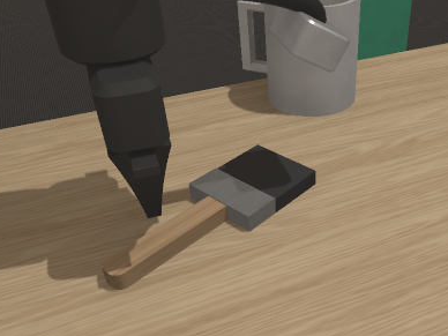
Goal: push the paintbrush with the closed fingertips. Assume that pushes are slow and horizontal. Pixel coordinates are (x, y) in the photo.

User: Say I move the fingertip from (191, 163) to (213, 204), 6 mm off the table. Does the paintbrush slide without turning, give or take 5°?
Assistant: No.
